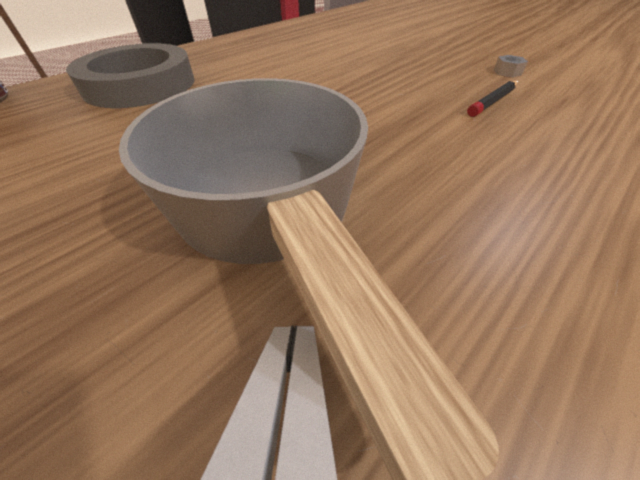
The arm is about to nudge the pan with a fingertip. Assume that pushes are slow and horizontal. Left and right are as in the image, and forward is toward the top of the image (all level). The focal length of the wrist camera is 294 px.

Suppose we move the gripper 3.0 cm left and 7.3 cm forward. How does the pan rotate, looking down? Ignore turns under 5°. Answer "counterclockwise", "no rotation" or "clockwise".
clockwise
